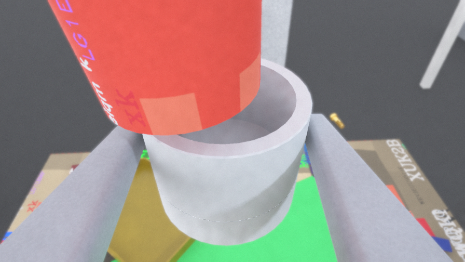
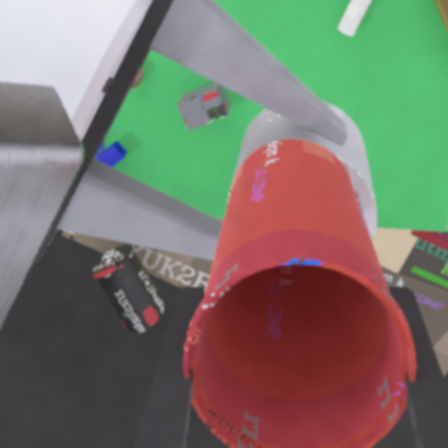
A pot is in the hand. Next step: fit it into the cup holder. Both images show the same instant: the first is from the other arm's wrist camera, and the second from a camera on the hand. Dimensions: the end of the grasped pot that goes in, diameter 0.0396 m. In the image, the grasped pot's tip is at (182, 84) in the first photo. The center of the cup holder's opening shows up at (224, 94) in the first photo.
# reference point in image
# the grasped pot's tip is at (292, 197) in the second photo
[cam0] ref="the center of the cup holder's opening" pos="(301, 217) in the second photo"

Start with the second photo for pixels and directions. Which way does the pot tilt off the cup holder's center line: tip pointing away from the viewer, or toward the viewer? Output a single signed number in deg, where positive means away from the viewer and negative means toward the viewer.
3.5

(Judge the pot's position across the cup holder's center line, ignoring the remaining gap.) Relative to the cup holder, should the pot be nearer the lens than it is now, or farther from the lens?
Farther

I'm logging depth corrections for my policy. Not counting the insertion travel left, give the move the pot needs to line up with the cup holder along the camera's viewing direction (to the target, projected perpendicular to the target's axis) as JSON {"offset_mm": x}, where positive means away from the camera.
{"offset_mm": 13}
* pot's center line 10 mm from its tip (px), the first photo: (174, 47)
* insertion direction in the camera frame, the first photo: [0.01, 0.74, 0.68]
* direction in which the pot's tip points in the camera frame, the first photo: [0.08, 0.75, 0.66]
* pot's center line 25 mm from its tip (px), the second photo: (294, 244)
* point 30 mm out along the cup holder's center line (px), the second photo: (299, 279)
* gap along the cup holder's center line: 9 mm
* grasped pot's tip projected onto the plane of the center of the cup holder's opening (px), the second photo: (293, 182)
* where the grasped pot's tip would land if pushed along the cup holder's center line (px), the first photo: (186, 112)

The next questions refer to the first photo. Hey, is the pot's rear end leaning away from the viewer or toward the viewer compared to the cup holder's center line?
away

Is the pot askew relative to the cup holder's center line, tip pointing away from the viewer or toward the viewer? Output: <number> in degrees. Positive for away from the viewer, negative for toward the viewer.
-1.6
